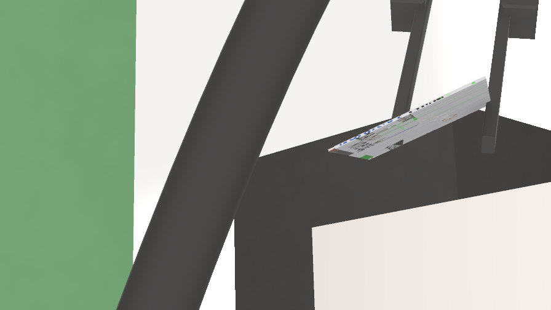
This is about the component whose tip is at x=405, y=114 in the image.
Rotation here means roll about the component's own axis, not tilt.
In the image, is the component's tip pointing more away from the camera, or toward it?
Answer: toward
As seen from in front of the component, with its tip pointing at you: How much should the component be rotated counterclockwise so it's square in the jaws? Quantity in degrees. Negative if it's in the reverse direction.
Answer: -30
